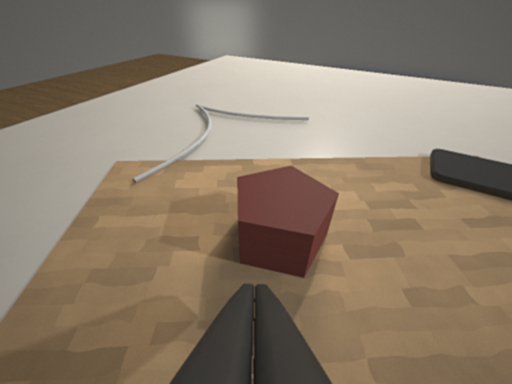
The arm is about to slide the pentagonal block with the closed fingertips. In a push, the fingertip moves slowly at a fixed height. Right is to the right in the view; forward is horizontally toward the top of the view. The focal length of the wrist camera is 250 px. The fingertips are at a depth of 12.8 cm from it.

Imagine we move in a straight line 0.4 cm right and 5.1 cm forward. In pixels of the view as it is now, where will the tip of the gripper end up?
(260, 225)

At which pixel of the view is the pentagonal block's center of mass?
(281, 217)

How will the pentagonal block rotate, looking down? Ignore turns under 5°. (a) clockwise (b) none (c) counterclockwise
a
